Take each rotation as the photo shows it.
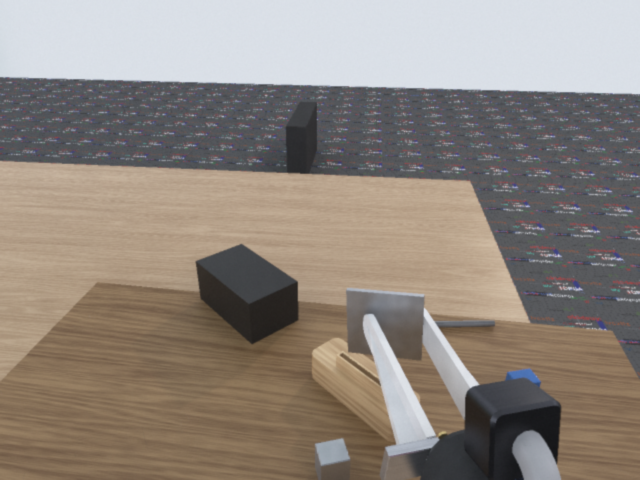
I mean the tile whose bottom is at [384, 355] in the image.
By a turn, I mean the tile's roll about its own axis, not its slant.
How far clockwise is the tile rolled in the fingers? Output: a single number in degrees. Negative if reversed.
+28
